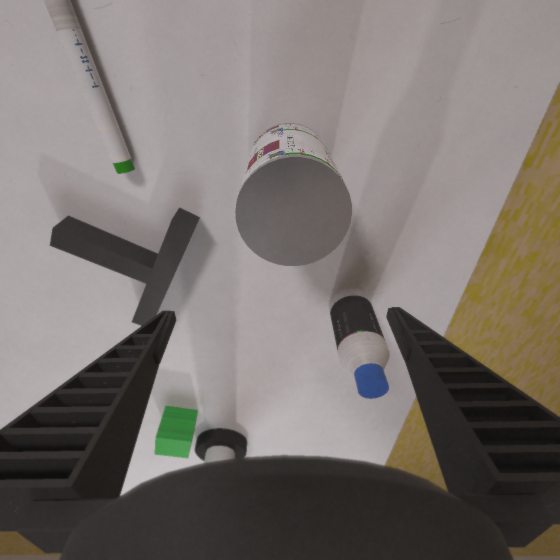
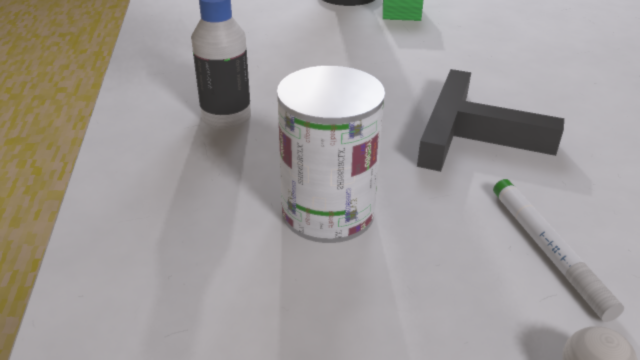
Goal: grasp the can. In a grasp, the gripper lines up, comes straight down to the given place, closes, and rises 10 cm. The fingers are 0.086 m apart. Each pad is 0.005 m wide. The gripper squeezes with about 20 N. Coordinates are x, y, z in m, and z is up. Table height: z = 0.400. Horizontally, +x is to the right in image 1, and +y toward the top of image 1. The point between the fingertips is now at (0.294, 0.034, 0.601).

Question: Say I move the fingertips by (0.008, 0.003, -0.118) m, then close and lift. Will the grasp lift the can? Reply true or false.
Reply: true

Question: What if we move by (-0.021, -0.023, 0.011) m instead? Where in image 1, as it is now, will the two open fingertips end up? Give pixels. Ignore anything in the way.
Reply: (129, 373) and (333, 370)

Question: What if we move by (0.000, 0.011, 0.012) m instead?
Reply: (160, 313) and (402, 309)

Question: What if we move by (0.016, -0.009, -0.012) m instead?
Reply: (222, 312) and (411, 309)

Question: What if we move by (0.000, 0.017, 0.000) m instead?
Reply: (167, 281) and (395, 278)
